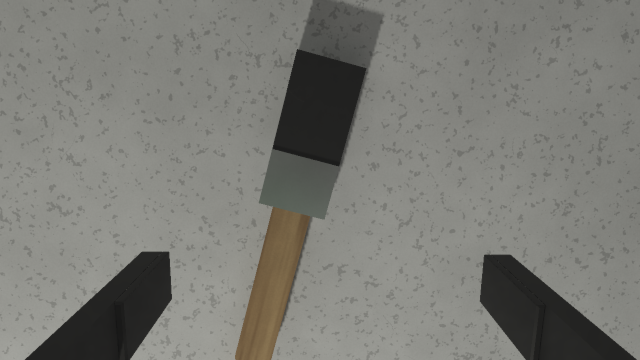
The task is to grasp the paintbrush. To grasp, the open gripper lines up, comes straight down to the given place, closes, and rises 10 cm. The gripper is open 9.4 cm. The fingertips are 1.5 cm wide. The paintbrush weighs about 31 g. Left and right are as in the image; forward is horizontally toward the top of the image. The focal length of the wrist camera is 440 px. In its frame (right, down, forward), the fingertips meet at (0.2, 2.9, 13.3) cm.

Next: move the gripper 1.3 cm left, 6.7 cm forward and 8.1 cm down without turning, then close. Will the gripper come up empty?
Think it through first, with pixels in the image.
Open fingertips: (190, 62) and (398, 65)
Their height above the table: 0.4 cm
Way in: clear.
The fingers overlap it by 0.8 cm from their tips.
Width at the pads: 3.2 cm
Once gripped, the pads press on it head-on.
Weight: about 31 g
Center of mass: (293, 205), 6.6 cm horizontally from the middle of where it's gripped
The pads can hold that.
Answer: No
